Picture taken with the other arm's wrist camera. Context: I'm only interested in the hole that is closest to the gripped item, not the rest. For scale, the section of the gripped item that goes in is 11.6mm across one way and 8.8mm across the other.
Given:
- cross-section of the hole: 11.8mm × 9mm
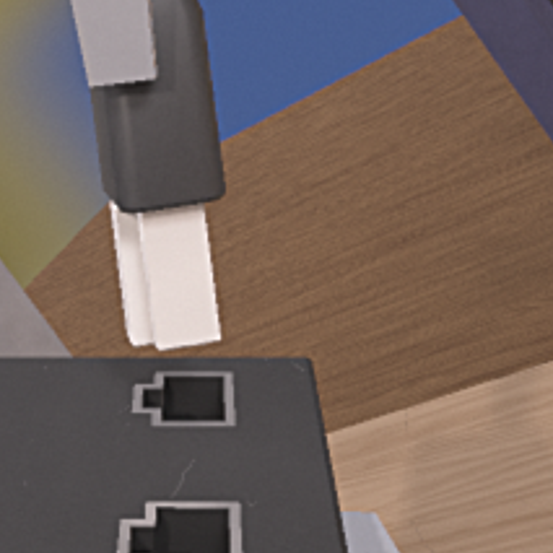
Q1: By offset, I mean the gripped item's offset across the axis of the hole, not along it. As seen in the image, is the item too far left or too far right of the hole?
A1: Too far left
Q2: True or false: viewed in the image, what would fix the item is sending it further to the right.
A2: True
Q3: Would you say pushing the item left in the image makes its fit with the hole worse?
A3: Yes
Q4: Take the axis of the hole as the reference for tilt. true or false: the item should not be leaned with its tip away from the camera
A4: false
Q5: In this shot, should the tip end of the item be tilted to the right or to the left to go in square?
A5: It should be tilted to the left.
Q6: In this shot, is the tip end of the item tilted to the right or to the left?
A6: It's tilted to the right.
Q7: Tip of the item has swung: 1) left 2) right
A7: 2
